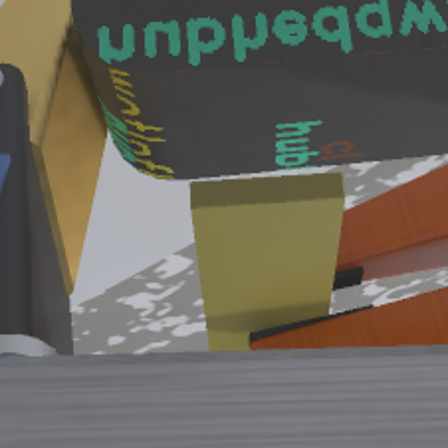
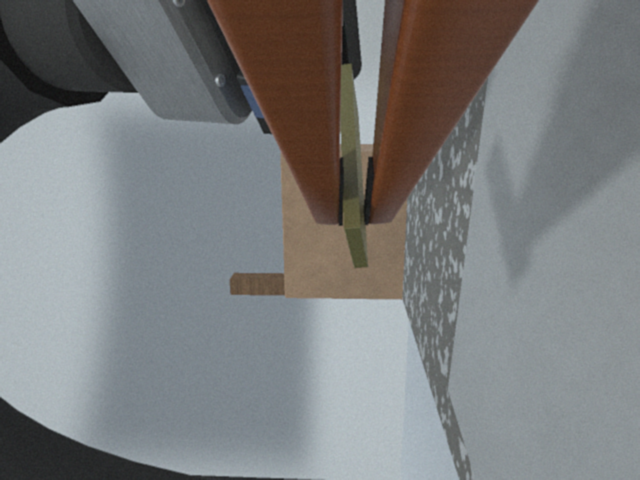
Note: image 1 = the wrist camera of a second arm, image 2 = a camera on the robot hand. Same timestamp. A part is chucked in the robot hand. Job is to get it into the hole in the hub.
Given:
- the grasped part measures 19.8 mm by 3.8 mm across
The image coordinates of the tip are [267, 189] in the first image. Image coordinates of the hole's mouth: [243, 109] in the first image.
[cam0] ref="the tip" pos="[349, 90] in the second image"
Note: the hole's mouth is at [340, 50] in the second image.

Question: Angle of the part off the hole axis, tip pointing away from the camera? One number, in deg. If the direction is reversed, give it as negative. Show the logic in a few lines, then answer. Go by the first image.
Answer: Tip at [267, 189]
50 mm back along its center line: [266, 322]
If it were straight, that would be at [269, 295]
The difference has a component of 26.9 px towards the camera
At about 5.89 px/mm, that's 26.9 / 5.89 = 4.6 mm
Its tail end leans asin(4.6 / 50) = 5° that way, so its tip points away from the camera
Answer: +5
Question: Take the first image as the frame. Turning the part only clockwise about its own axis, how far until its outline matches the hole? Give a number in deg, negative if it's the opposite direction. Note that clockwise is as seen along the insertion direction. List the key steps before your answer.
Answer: Across its tip, its midline runs from [190, 194] to [343, 184]
Matched to the hole, that would run from [190, 196] to [343, 182]
So it's rolled about 2° counterclockwise
Answer: +2
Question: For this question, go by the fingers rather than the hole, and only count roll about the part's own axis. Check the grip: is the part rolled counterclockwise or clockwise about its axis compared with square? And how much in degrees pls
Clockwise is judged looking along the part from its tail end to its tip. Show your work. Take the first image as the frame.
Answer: Across its tip, its midline runs from [190, 194] to [343, 184]
Square in the fingers, that would run from [191, 205] to [341, 173]
So it's rolled about 9° counterclockwise
Answer: Counterclockwise, 9 degrees
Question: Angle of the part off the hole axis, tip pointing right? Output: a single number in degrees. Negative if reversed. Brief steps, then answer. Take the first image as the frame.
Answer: Tip at [267, 189]
50 mm back along its center line: [266, 322]
If it were straight, that would be at [269, 295]
The difference has a component of 3.7 px left
At about 5.97 px/mm, that's 3.7 / 5.97 = 0.6 mm
Its tail end leans asin(0.6 / 50) = 1° that way, so its tip points right
Answer: +1
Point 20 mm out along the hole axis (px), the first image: [247, 177]
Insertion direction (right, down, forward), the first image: [0.04, -0.43, -0.90]
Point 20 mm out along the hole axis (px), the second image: [347, 86]
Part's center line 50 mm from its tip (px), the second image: [355, 220]
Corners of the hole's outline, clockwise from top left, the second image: [329, 24], [344, 21], [350, 74], [337, 77]
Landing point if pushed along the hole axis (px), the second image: [340, 44]
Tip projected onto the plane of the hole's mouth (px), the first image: [265, 105]
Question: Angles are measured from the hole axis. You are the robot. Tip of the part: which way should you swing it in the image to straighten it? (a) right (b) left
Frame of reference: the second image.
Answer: b
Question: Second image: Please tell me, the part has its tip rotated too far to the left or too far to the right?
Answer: Too far to the right.
